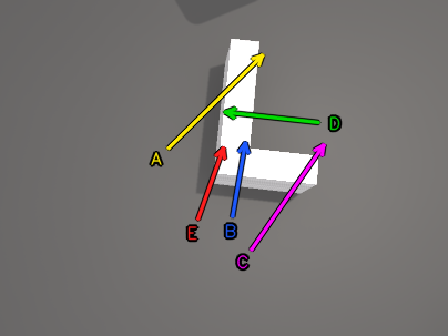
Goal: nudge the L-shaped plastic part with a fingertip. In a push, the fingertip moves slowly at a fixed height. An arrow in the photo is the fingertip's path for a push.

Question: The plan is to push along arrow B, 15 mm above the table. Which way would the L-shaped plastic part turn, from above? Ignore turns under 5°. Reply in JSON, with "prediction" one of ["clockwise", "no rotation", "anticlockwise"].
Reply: {"prediction": "no rotation"}
